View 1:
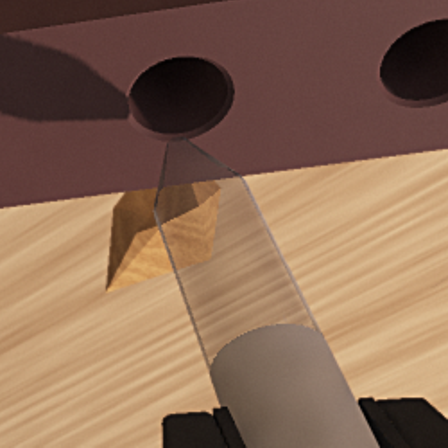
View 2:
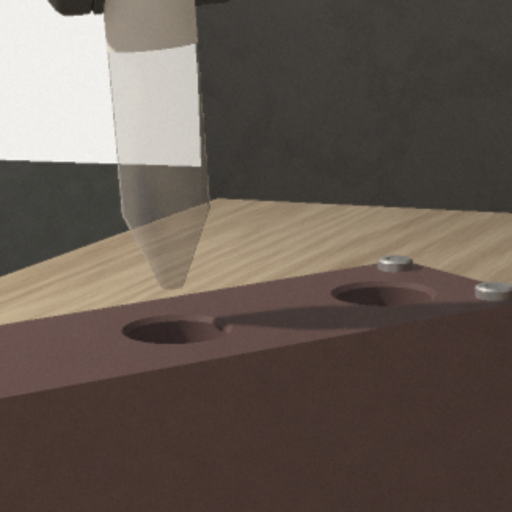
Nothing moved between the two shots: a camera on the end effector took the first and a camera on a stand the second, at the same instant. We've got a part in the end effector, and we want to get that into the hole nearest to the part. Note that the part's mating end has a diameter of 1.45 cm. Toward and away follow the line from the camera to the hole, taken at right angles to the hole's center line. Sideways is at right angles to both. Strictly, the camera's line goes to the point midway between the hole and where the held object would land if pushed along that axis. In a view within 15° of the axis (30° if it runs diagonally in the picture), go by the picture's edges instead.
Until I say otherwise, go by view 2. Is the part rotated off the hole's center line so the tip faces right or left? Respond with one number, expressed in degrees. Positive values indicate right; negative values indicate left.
2
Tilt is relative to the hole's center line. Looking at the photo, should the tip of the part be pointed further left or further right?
It should be pointed further left.
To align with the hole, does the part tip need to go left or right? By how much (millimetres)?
0 mm
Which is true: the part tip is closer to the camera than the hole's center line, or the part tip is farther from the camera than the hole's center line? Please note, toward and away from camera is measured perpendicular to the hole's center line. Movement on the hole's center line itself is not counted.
farther
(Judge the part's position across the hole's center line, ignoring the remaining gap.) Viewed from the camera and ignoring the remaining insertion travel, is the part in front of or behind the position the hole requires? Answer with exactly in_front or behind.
behind
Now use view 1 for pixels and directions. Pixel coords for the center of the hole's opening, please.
(179, 99)
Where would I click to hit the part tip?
(177, 145)
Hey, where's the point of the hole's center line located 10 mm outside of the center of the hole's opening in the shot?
(193, 140)
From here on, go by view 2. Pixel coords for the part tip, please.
(172, 286)
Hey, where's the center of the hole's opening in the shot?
(176, 328)
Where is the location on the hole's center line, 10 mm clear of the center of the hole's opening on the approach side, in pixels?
(174, 269)
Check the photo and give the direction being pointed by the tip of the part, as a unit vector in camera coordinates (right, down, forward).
[0.11, 0.97, 0.23]
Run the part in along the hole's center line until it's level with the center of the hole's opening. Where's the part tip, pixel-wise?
(173, 321)
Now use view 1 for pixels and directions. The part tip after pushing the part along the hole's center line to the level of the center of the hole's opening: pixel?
(169, 120)
